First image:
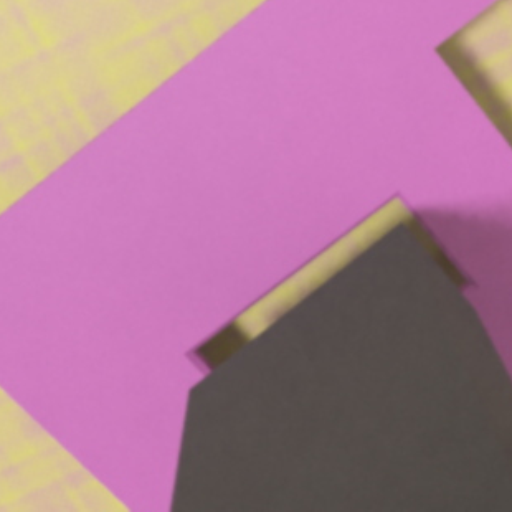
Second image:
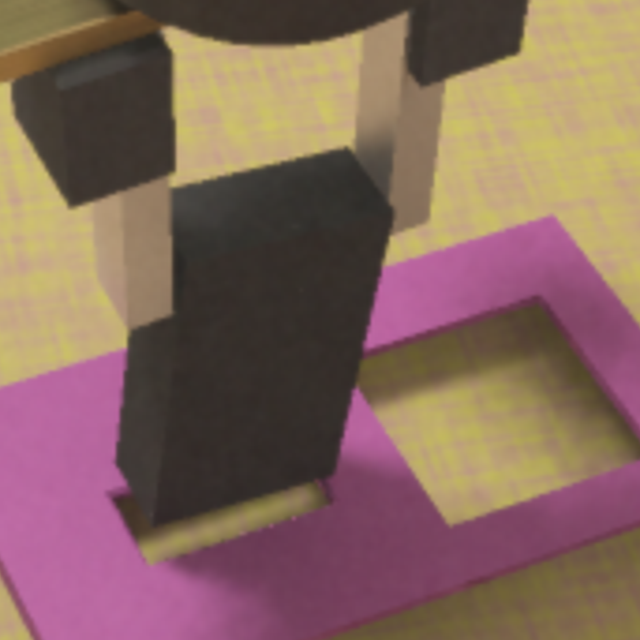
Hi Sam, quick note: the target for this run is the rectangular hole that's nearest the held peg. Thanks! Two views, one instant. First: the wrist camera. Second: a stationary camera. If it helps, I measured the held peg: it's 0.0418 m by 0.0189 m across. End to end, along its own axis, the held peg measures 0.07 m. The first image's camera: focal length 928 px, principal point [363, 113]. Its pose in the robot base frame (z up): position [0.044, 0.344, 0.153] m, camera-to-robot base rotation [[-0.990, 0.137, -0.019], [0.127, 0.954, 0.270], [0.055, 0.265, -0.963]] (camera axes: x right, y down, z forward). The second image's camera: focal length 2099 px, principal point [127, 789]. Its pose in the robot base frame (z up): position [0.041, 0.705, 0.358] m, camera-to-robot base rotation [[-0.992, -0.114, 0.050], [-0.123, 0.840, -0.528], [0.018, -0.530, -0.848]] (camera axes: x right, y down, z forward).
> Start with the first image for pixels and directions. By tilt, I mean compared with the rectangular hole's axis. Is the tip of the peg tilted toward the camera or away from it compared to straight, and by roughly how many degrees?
Away from the camera, 3°
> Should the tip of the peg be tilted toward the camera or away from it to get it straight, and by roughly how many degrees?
Toward the camera, 3°
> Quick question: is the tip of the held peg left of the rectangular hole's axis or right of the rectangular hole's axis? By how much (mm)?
0.0 mm
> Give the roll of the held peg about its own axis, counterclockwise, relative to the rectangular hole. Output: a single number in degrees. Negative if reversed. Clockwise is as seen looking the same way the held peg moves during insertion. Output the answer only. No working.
0
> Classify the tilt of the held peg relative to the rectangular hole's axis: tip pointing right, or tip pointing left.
left
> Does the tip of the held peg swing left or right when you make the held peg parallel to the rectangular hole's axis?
right
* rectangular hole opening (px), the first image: [331, 321]
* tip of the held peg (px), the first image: [333, 348]
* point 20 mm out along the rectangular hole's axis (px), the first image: [334, 388]
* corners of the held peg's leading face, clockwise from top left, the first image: [188, 389], [401, 221], [475, 309], [268, 470]
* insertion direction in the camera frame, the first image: [-0.05, -0.27, 0.96]
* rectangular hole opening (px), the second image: [222, 497]
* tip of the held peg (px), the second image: [224, 469]
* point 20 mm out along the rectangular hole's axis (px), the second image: [228, 433]
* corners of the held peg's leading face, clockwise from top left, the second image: [114, 463], [294, 413], [334, 475], [152, 528]
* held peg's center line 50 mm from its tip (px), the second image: [255, 287]
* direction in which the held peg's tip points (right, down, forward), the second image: [-0.08, 0.56, 0.83]
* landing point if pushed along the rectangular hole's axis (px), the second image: [222, 497]
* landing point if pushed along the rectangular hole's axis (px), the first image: [331, 321]
